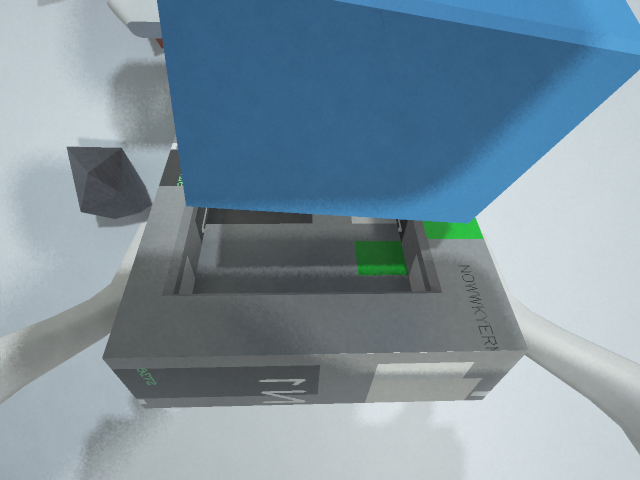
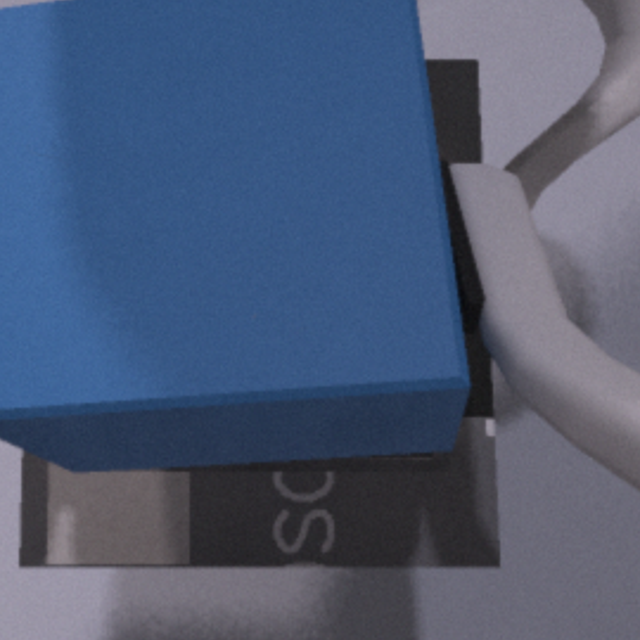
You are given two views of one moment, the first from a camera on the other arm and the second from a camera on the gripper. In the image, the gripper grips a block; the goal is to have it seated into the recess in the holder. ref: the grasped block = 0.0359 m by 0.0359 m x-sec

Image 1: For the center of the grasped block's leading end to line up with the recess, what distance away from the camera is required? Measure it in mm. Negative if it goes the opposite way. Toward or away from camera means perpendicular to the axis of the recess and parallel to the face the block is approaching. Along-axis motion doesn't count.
0.2

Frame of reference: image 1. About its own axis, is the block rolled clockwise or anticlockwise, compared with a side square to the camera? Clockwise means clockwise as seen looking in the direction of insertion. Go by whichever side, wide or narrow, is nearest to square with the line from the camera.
Anticlockwise

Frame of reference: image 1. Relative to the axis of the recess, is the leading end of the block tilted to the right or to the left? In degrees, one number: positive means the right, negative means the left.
-11

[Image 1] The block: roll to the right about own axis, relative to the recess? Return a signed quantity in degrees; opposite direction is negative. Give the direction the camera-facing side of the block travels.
3

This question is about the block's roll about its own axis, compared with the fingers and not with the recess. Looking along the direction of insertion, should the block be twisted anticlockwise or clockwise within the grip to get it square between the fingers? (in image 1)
clockwise

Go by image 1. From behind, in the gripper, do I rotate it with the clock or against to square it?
with

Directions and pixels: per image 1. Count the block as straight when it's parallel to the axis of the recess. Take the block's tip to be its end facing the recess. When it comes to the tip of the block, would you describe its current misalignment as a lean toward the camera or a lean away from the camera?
Away

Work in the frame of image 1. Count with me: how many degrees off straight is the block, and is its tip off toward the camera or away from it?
14 degrees, away from the camera.
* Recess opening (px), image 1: (302, 198)
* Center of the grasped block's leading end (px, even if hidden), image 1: (327, 109)
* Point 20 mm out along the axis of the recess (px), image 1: (303, 92)
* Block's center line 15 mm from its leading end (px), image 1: (358, 10)
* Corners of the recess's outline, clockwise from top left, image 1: (208, 135), (393, 136), (433, 286), (171, 289)
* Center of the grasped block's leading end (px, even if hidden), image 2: (249, 283)
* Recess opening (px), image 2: (273, 297)
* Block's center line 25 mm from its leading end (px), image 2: (203, 183)
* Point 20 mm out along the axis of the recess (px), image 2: (284, 285)
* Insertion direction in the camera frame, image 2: [0.01, 0.15, 0.99]
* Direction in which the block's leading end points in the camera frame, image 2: [0.18, 0.39, 0.90]
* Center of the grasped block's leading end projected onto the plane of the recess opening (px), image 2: (245, 294)
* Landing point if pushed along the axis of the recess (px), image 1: (322, 200)

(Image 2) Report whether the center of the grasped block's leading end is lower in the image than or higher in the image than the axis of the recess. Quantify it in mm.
Higher, 0.4 mm

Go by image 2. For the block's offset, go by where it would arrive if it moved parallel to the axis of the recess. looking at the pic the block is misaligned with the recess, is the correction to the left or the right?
to the right

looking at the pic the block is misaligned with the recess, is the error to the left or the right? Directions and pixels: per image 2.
to the left
